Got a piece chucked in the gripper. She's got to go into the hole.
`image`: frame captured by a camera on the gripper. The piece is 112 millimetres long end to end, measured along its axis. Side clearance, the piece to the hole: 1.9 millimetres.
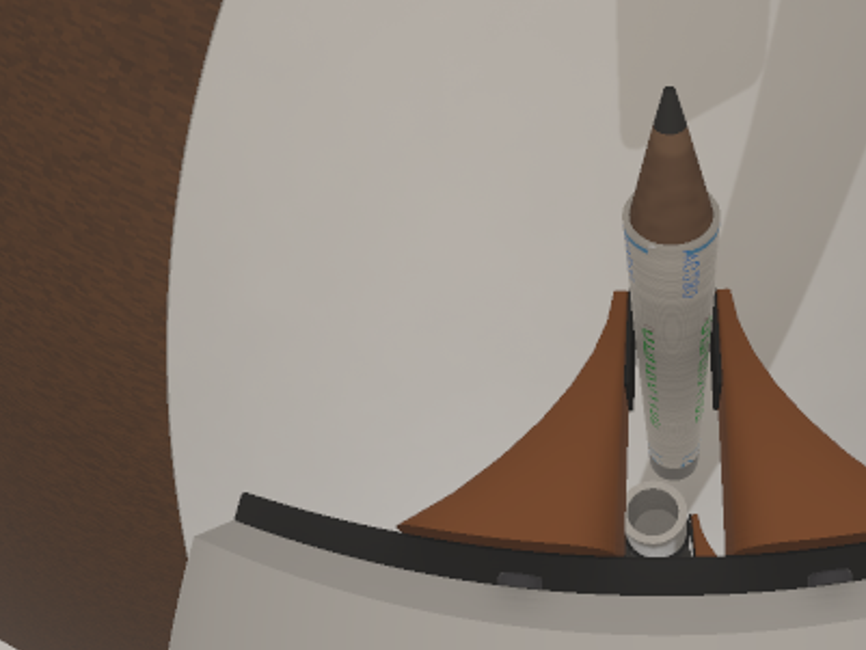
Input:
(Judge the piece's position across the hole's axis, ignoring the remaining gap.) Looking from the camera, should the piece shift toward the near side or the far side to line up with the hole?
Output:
Near side
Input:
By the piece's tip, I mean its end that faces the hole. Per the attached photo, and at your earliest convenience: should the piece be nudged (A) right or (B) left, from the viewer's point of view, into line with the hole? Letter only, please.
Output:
B
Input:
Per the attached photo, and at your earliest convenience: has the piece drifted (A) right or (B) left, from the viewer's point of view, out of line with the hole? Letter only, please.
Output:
A
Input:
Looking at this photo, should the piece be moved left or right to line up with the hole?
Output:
It should be moved left.
